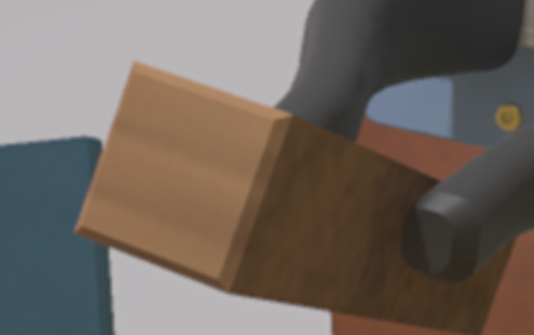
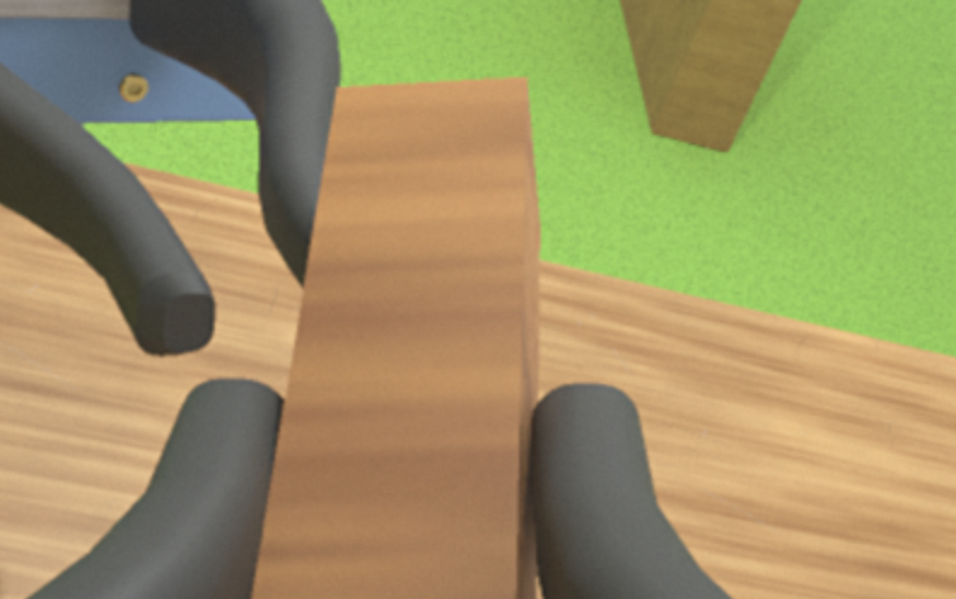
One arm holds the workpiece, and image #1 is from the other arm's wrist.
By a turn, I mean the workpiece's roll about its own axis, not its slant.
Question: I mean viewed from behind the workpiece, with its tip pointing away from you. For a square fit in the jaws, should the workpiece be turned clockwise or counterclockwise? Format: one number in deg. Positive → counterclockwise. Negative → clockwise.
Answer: -6

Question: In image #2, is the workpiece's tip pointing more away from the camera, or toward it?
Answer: Away
